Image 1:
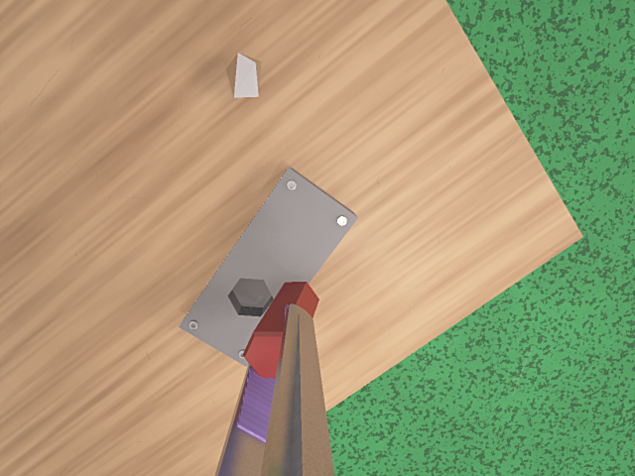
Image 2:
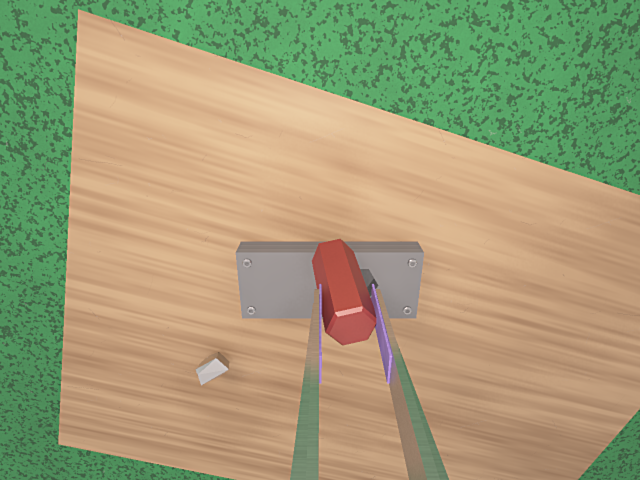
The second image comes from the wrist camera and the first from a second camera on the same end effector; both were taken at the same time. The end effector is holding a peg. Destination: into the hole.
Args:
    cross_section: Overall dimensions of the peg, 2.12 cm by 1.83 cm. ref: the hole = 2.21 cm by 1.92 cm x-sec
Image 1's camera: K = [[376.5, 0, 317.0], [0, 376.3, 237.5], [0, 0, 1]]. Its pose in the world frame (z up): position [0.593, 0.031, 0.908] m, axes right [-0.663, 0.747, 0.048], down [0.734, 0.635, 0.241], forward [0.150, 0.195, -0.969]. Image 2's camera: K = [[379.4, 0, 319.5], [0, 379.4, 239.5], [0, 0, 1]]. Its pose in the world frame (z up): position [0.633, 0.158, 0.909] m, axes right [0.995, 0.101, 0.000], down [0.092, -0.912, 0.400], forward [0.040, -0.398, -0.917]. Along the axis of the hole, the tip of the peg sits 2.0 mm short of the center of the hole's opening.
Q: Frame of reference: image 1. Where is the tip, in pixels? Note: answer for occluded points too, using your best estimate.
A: (298, 298)
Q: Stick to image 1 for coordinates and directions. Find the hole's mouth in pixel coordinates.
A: (250, 297)
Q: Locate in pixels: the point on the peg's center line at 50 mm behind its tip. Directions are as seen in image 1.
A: (270, 356)
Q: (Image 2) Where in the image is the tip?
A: (332, 254)
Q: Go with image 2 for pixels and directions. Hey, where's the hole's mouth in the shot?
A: (357, 285)
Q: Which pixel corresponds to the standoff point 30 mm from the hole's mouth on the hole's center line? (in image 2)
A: (363, 319)
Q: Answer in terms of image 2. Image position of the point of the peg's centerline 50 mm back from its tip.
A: (352, 328)
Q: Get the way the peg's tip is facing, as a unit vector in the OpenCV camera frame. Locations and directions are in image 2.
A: [-0.13, -0.53, 0.84]
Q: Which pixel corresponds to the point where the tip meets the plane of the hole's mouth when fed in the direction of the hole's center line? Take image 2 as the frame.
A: (332, 253)
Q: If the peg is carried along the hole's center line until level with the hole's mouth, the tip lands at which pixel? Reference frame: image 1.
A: (298, 297)
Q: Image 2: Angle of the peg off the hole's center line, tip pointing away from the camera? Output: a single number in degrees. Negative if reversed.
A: -10
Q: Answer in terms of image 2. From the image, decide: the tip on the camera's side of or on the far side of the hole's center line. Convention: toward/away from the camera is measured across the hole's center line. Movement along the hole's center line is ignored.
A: Camera's side
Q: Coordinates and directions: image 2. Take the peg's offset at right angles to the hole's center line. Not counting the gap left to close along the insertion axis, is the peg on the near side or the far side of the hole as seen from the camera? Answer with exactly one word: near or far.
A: near
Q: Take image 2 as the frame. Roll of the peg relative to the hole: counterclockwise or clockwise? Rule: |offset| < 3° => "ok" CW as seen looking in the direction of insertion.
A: Counterclockwise
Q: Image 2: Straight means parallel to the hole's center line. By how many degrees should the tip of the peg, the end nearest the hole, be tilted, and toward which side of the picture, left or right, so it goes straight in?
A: 6° to the right
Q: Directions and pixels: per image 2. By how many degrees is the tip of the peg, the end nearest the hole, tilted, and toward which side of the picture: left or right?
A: 6° to the left
